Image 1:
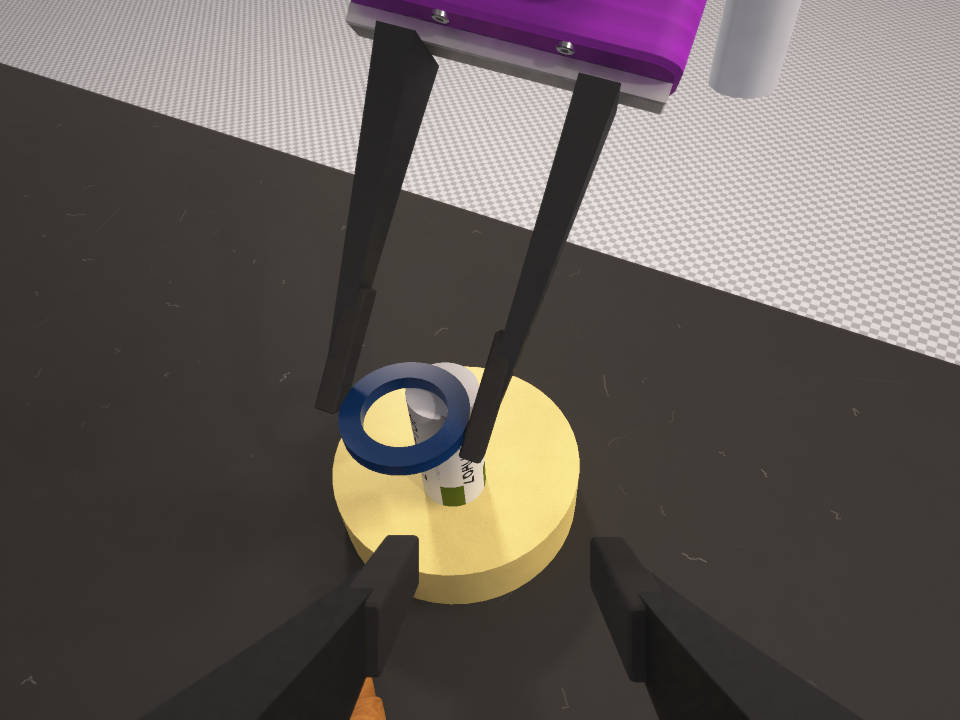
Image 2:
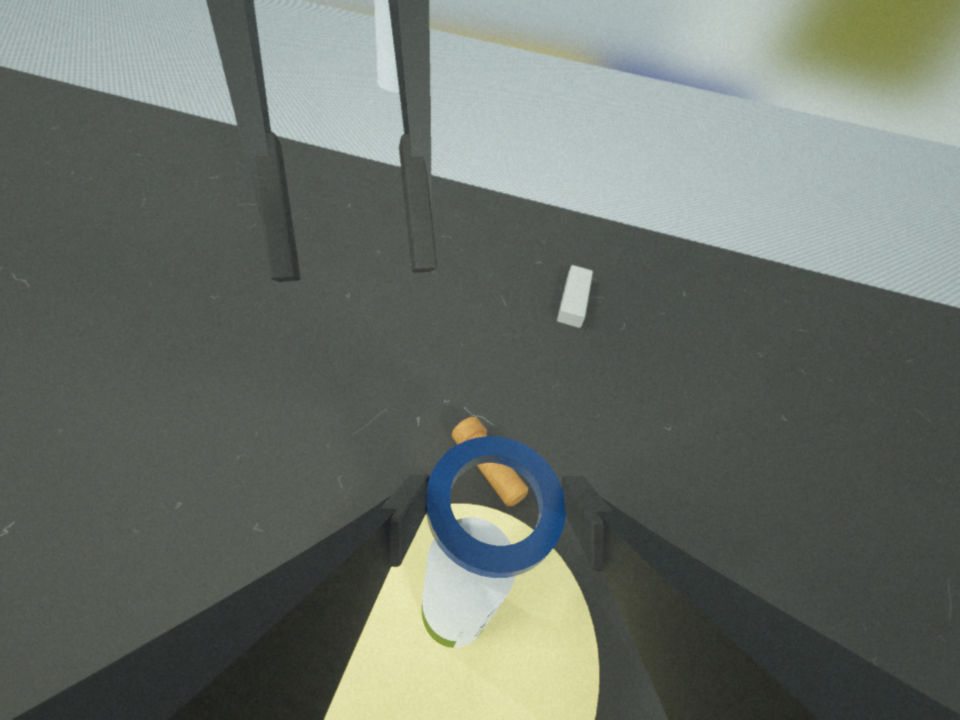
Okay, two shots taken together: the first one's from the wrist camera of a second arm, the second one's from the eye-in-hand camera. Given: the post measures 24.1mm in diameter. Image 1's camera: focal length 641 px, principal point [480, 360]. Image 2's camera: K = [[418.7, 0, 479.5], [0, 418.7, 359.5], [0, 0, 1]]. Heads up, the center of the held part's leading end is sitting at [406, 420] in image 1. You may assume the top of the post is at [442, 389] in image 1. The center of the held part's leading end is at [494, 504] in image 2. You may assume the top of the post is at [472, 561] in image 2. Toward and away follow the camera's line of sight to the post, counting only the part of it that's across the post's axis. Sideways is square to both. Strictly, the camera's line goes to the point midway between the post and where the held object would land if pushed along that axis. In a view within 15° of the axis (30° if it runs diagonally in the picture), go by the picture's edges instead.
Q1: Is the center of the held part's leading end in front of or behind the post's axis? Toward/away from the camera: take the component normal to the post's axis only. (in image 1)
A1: in front
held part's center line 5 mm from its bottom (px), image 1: [404, 410]
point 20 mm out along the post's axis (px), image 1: [436, 346]
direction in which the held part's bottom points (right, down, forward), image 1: [0.05, 0.68, 0.73]
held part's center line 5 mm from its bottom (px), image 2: [496, 496]
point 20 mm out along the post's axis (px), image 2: [482, 534]
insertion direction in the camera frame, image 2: [-0.13, 0.67, 0.73]
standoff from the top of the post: 1.4 mm
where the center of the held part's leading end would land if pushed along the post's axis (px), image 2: [493, 506]
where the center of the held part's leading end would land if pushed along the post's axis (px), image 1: [407, 423]

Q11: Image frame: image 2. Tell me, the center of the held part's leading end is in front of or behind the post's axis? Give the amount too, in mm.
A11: behind, 16.8 mm

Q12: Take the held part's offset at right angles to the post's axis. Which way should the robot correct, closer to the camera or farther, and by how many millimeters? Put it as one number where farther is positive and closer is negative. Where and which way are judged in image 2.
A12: -16.8 mm
